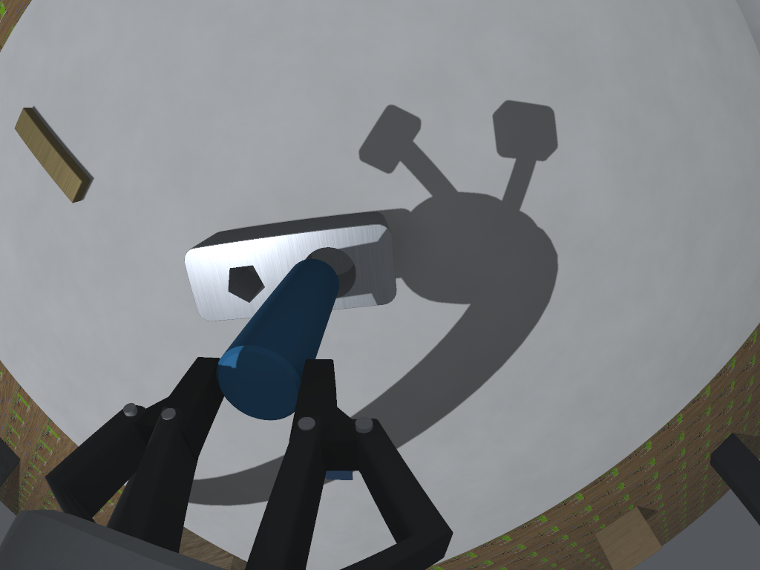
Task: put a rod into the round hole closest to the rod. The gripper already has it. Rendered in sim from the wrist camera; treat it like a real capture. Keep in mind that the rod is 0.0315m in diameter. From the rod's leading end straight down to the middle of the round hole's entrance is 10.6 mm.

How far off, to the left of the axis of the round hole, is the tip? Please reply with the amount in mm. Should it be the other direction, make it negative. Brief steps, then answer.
Tip at (313, 283), round hole at (328, 273)
Gap along the axis ≈ 10.6 mm
Pushed straight in, it lands at (315, 277)
Its miss has a component of 11.4 px to the left
Scale that way ≈ 1.59 px/mm
Offset = 11.4 / 1.59 = 7.2 mm
=> 7.2

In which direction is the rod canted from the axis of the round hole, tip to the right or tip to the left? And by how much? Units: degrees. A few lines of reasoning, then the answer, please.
Tip at (313, 283)
50 mm back along its center line: (294, 318)
If it were straight, that would be at (301, 320)
The difference has a component of 7.3 px to the left
At about 2.11 px/mm, that's 7.3 / 2.11 = 3.5 mm
Its tail end leans asin(3.5 / 50) = 4° that way, so its tip points to the right
=> right, 4°

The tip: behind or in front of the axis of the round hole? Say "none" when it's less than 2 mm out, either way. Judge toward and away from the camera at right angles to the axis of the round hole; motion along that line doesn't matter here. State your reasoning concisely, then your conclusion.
Tip at (313, 283), round hole at (328, 273)
Gap along the axis ≈ 10.6 mm
Pushed straight in, it lands at (315, 277)
Its miss has a component of 7.2 px away from the viewer
Scale that way ≈ 1.5 px/mm
Offset = 7.2 / 1.5 = 4.8 mm
=> behind

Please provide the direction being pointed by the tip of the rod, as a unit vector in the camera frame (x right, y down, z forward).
[0.01, -0.34, 0.94]

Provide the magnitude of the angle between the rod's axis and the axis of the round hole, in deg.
4°
